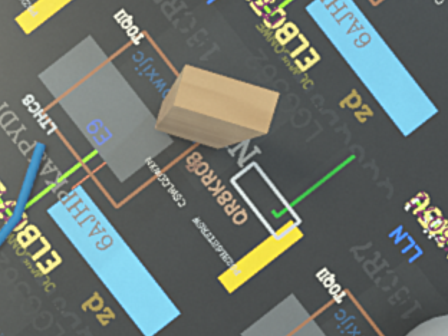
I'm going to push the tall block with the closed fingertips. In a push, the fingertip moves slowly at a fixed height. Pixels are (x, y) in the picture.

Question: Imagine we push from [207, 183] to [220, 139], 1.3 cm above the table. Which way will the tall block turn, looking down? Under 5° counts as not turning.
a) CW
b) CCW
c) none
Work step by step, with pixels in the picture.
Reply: In the picture, it goes mostly up.
The center of mass is at [205, 114]. Projected to the push's height, it's at [193, 122].
The push's line passes right of the center of mass.
Pushing up, right of the center of mass, turns it counterclockwise.
Answer: b
